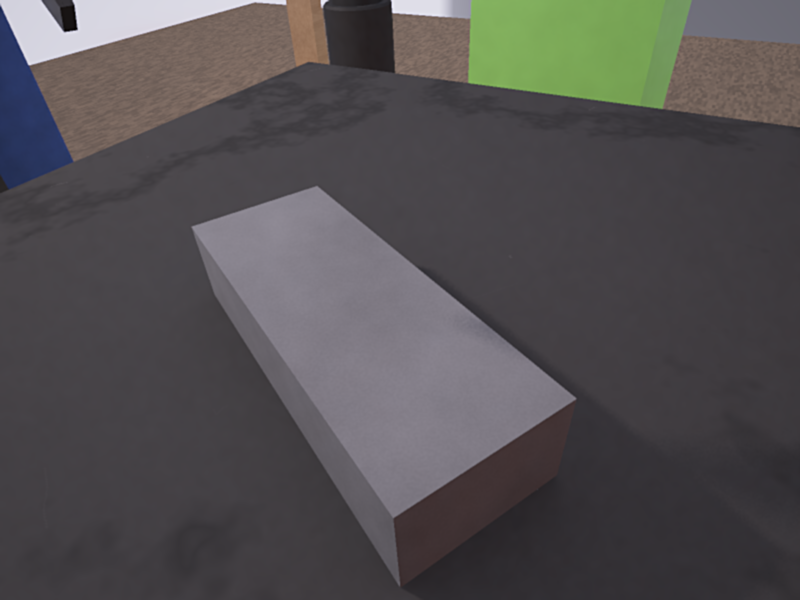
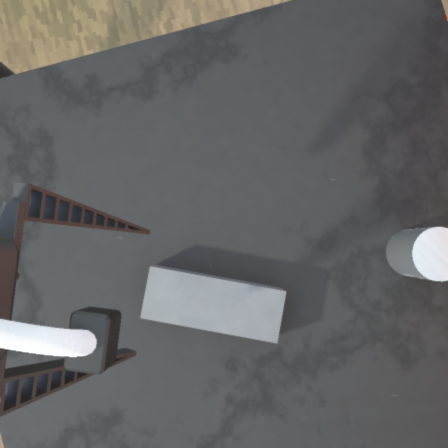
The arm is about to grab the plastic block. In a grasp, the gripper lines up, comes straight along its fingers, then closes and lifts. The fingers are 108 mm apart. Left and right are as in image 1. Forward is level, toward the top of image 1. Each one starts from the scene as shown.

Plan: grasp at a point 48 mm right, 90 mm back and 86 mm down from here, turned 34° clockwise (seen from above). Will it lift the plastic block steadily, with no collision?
No

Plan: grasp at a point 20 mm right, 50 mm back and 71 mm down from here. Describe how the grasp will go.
The fingers miss it, and close on air.

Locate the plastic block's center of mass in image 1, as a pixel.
[347, 332]
